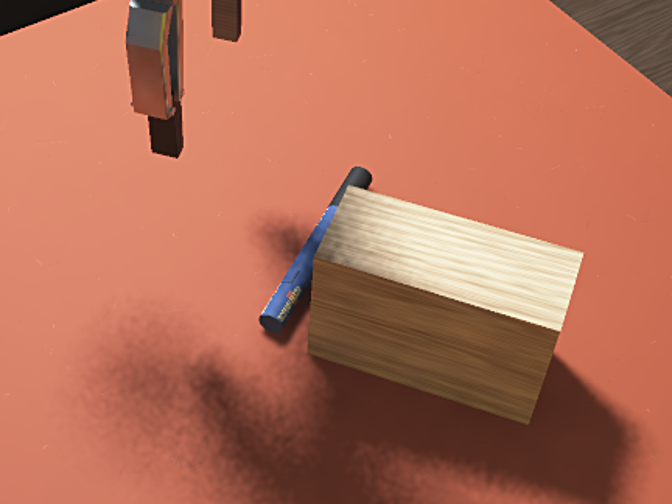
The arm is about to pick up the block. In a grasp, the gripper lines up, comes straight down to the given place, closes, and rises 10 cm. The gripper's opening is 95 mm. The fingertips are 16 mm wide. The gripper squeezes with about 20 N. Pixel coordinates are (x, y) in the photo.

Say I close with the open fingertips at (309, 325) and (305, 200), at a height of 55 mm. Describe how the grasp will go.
A finger catches its edge, and pushes it aside.
